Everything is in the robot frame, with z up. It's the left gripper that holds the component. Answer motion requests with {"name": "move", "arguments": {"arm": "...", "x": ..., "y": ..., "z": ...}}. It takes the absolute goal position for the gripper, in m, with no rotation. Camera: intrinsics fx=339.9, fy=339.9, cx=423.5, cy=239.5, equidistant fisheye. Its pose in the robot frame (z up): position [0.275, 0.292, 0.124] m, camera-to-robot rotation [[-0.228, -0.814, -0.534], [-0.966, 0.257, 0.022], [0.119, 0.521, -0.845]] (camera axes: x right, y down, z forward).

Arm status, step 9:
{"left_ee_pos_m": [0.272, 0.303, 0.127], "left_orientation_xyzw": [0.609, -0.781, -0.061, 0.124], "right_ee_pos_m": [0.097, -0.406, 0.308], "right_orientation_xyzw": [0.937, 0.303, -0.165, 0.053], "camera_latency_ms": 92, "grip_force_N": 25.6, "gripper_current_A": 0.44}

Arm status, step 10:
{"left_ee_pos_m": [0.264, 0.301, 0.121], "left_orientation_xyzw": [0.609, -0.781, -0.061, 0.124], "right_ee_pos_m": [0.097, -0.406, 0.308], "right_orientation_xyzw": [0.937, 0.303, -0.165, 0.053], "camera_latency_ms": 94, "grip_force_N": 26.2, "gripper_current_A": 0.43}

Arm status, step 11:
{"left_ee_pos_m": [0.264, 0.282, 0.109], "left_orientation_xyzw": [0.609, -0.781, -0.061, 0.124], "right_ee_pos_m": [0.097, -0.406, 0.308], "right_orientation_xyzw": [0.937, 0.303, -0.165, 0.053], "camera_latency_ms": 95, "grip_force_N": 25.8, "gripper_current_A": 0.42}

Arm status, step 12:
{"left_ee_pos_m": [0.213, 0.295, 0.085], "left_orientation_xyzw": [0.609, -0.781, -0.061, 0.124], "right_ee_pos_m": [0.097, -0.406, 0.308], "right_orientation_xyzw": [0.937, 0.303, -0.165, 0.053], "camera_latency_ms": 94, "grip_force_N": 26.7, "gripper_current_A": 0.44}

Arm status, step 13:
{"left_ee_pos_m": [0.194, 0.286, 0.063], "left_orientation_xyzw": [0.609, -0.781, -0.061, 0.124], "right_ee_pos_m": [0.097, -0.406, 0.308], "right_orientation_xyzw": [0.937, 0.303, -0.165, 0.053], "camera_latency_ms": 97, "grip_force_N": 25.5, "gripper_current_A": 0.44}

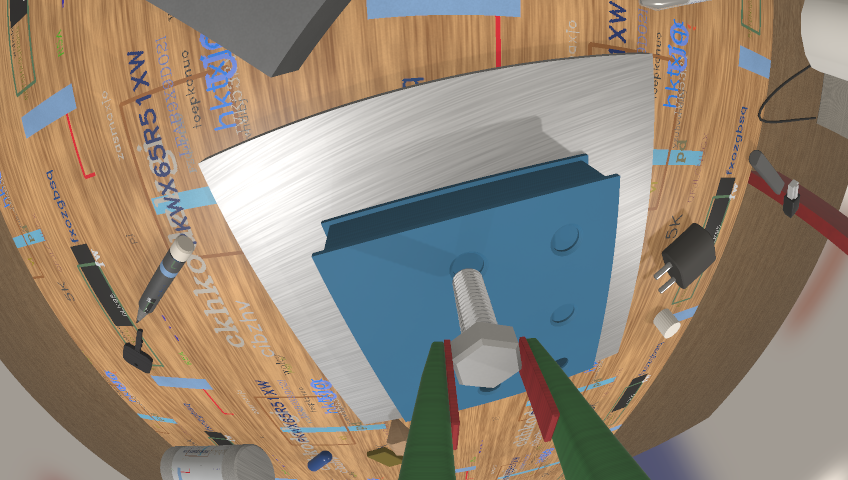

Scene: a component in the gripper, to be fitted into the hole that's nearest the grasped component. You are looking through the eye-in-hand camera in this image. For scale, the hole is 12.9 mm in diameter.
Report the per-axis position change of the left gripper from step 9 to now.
[-0.078, -0.017, -0.064]
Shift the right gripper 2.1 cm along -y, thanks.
{"name": "move", "arguments": {"arm": "right", "x": 0.097, "y": -0.427, "z": 0.308}}
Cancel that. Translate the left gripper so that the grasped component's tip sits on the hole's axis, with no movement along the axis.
{"name": "move", "arguments": {"arm": "left", "x": 0.194, "y": 0.284, "z": 0.063}}
